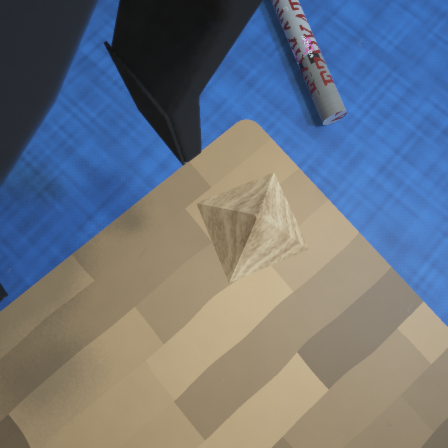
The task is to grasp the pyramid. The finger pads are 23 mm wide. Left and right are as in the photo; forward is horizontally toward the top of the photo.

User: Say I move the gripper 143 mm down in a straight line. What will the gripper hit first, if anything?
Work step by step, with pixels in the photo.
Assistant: Path of the gripper's tip: (76, 197) to (165, 244)
Height above the table: 106 mm to -37 mm
After 97 mm, a finger hits the pyramid at (212, 212).
Answer: The pyramid
